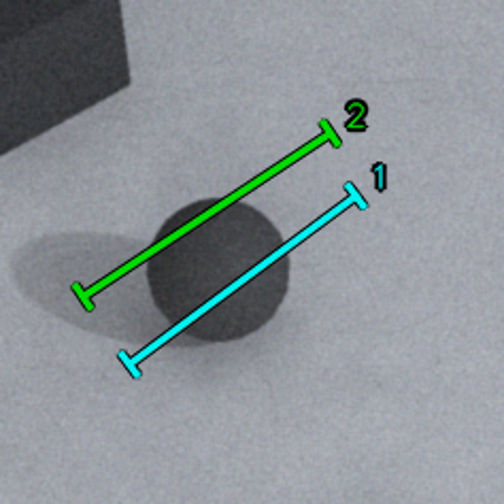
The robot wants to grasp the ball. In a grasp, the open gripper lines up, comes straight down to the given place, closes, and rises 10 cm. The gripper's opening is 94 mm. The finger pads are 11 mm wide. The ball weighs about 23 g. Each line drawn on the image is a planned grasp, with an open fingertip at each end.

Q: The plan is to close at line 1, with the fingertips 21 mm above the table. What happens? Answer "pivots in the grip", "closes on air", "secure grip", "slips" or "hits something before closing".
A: secure grip
